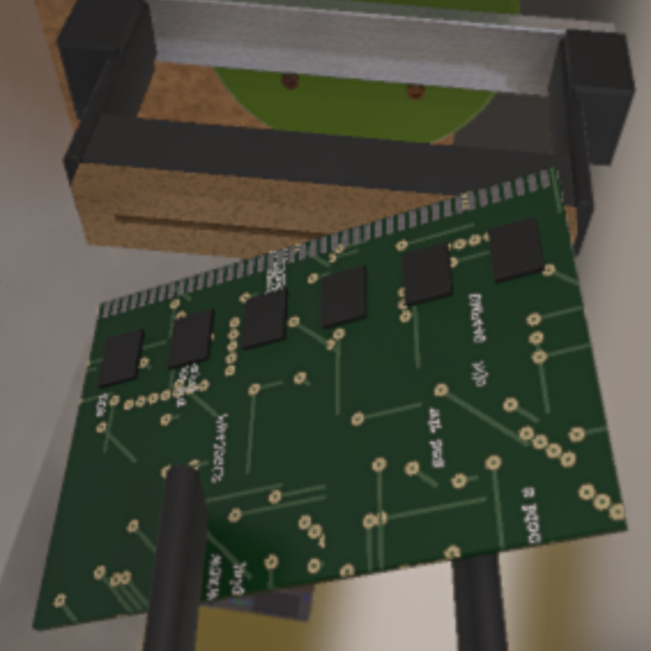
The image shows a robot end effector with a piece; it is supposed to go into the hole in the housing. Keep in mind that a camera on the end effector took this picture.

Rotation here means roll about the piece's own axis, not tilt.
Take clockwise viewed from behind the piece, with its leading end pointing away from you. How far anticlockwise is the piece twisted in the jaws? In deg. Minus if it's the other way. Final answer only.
25.6

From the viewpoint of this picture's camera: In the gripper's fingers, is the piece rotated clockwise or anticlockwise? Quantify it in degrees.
anticlockwise, 25.6°

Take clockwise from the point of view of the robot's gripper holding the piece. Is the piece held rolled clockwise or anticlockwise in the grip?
anticlockwise

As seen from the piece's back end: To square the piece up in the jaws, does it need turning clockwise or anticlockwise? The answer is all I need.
clockwise
